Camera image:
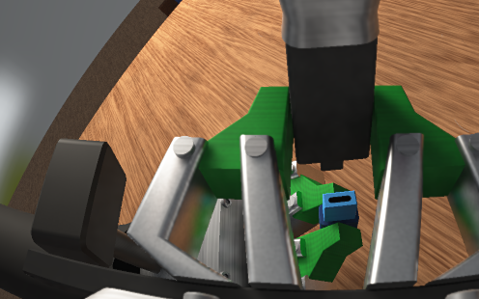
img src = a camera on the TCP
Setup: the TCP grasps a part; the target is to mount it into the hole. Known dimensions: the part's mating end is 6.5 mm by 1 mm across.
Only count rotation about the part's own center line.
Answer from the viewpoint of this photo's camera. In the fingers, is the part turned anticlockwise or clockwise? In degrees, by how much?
Anticlockwise, 6°
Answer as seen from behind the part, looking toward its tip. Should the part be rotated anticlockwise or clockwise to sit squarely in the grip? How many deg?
Clockwise, 6°
